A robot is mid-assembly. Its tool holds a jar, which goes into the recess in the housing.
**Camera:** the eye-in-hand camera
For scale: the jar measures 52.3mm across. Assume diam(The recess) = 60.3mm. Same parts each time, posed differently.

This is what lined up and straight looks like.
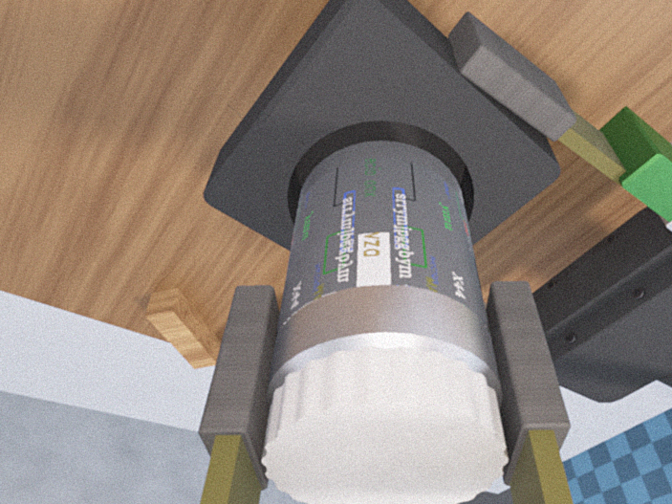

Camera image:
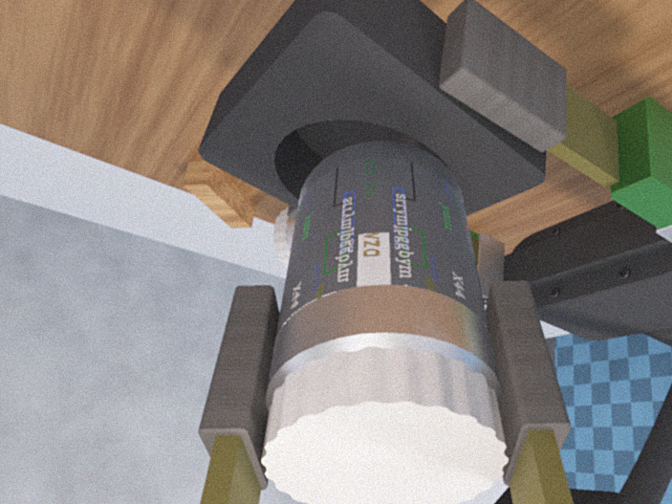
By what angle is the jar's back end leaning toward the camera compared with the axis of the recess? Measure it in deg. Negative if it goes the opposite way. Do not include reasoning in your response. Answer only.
22

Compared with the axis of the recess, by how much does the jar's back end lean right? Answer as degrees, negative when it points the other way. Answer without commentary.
7

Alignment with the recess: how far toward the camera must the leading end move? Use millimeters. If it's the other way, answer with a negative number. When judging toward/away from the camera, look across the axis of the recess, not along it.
-1.8

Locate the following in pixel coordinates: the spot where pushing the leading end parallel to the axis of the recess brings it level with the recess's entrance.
x=386, y=184

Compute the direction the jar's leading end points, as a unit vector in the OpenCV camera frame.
[-0.01, -0.69, 0.72]

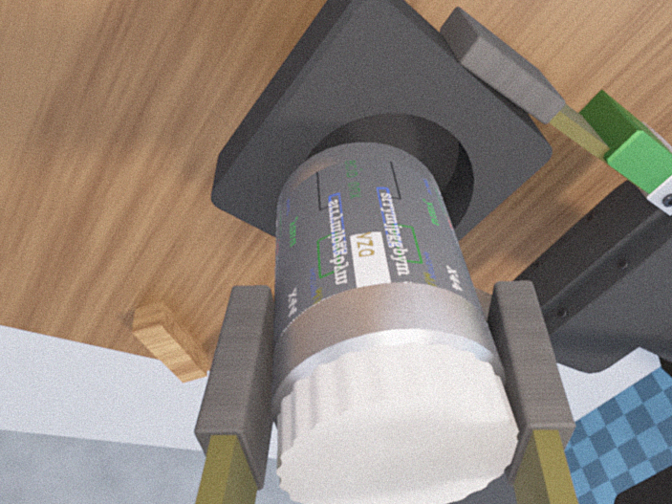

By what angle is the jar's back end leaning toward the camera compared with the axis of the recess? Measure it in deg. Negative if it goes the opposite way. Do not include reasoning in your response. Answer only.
0

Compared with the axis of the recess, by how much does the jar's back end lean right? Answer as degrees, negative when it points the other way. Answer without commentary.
0

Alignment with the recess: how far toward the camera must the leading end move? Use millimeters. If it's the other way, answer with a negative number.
-2.4

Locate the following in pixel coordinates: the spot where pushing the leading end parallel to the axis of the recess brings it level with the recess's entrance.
x=357, y=196

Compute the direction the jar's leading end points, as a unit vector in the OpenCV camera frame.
[-0.13, -0.68, 0.72]

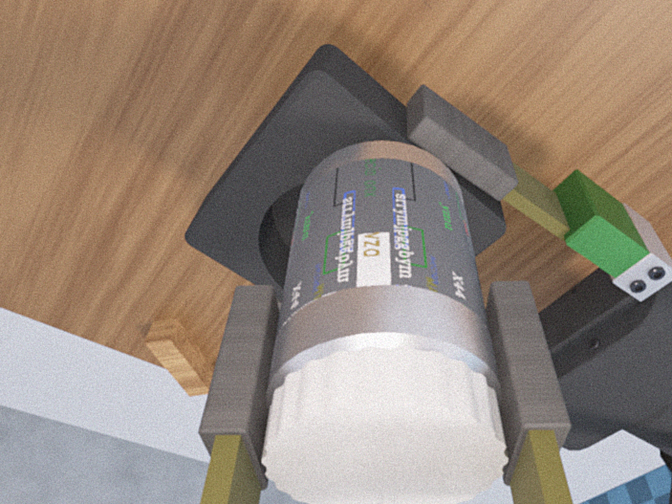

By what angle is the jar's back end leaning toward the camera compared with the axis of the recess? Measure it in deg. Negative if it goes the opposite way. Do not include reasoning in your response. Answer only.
-4

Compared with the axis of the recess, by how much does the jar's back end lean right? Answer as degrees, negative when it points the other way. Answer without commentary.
4

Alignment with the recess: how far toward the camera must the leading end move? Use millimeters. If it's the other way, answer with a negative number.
-23.5

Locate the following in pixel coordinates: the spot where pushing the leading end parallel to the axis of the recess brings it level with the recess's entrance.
x=381, y=201

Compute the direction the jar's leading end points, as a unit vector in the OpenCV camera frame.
[-0.01, -0.69, 0.72]

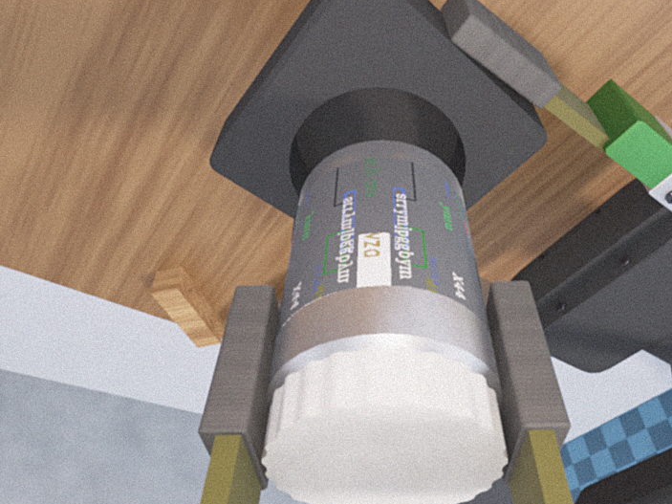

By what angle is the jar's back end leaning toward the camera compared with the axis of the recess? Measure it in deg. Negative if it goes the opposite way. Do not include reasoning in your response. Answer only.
0

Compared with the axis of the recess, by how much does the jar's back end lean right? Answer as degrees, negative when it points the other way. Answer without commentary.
0

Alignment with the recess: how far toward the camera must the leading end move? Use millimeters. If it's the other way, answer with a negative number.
2.3

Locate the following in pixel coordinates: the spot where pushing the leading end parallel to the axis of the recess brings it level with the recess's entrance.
x=380, y=177

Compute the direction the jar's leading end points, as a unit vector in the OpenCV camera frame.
[-0.01, -0.70, 0.72]

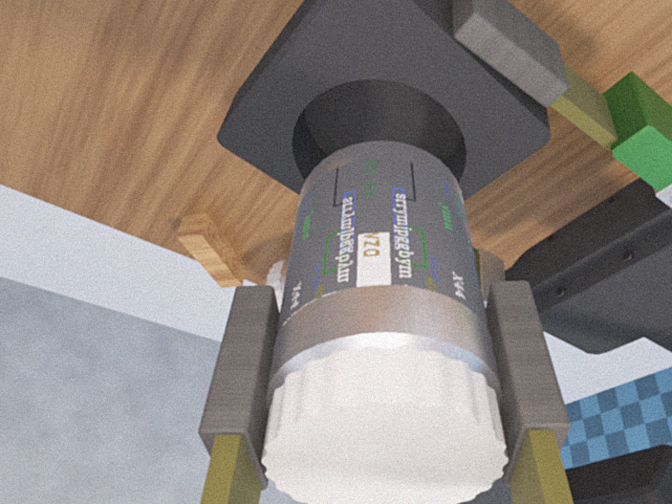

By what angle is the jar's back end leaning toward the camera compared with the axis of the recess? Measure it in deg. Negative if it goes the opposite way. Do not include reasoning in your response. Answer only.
8

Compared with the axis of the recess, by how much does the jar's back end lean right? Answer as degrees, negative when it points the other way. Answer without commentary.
5

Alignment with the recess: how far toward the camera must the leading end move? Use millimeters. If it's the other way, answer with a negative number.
1.3

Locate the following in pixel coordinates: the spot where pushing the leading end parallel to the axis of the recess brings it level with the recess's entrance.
x=387, y=162

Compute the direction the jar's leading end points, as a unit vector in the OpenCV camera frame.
[-0.01, -0.69, 0.72]

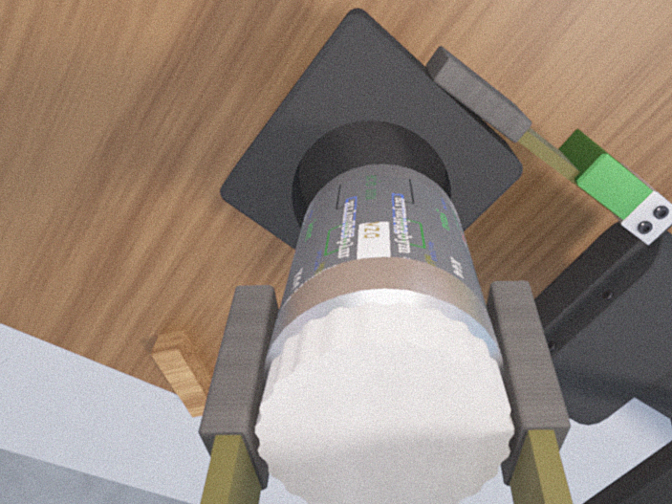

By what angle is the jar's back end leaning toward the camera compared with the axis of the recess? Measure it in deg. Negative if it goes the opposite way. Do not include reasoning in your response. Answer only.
0

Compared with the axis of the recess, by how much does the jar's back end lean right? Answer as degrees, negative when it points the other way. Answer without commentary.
0

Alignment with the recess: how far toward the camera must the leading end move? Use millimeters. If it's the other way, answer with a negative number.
1.0

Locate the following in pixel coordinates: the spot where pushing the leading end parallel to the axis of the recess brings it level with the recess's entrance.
x=380, y=203

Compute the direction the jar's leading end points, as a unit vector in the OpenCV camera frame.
[-0.01, -0.51, 0.86]

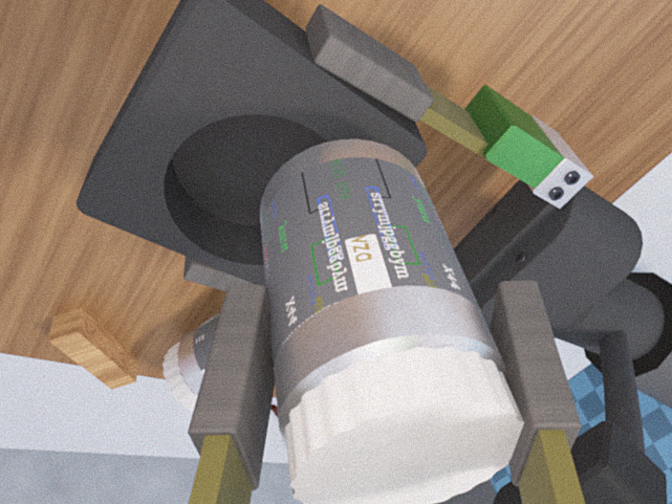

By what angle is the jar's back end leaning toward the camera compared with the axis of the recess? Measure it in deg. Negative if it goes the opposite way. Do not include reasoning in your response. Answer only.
-2

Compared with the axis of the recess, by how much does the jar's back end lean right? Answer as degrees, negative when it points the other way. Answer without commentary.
2

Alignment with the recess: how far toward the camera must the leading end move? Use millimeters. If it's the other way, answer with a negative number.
-2.6

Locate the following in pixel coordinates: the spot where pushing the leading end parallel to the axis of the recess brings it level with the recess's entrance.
x=338, y=185

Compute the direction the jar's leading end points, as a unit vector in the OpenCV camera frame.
[-0.21, -0.70, 0.68]
